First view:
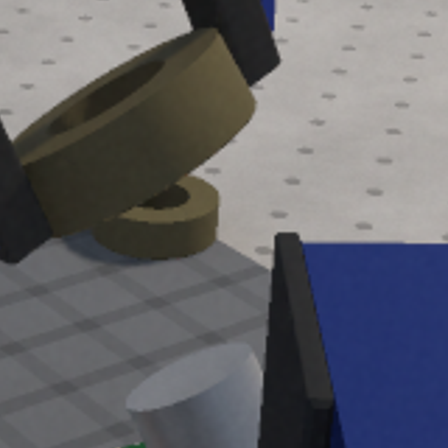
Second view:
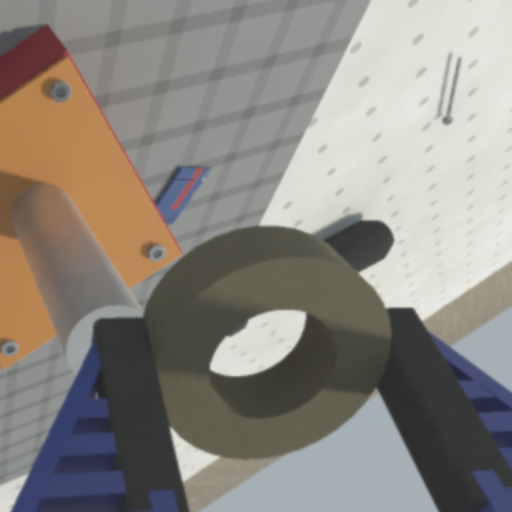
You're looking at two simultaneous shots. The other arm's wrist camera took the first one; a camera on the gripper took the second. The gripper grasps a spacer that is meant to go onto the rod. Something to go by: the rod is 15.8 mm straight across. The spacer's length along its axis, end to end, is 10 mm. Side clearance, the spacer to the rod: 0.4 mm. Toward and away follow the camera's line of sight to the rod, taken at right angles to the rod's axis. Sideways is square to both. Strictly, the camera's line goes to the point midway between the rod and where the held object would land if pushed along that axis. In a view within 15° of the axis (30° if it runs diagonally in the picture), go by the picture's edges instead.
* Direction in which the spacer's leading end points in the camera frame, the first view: [0.51, 0.79, 0.33]
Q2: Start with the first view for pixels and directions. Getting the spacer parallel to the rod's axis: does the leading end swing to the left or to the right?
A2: Left
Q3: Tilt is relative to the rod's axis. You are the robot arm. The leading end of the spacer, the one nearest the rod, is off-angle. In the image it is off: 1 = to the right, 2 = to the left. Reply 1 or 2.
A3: 1
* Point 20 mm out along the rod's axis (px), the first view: [114, 219]
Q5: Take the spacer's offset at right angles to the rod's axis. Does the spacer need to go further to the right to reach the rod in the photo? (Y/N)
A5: N
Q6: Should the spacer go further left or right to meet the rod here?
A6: left
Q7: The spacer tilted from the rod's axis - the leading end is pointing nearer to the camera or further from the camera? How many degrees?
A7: Further, 3 degrees
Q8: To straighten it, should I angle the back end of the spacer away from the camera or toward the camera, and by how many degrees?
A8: Away from the camera, 3 degrees
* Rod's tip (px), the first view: [188, 376]
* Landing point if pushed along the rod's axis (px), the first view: [214, 317]
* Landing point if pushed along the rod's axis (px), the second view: [192, 263]
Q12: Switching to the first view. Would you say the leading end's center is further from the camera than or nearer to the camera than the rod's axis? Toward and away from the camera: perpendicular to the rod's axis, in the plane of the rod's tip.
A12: Further
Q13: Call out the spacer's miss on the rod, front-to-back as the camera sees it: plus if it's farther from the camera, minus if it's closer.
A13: +18.8 mm
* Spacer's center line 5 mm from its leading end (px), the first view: [124, 132]
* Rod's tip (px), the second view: [110, 345]
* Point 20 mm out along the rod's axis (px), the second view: [148, 417]
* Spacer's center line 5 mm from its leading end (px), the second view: [259, 346]
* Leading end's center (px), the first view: [145, 167]
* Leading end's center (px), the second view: [247, 326]
